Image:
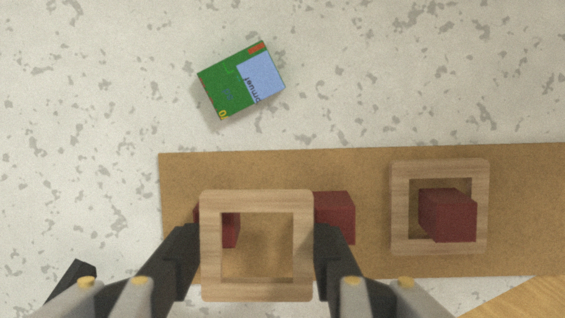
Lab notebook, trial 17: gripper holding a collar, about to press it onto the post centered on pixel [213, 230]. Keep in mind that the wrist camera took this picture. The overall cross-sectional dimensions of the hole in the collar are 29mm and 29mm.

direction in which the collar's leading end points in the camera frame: [0.00, -0.13, 0.99]

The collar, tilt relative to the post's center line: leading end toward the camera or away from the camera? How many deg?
away, 2°
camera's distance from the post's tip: 21.8 cm
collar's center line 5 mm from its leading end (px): x=256, y=246
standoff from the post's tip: 5.7 mm
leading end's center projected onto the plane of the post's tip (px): x=258, y=238
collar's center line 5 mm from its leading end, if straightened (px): x=256, y=247
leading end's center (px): x=257, y=243

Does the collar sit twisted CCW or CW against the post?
It sits twisted 2° CW.

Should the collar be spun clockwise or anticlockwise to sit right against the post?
anticlockwise
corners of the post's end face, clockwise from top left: x=194, y=213, x=230, y=212, x=232, y=246, x=196, y=247
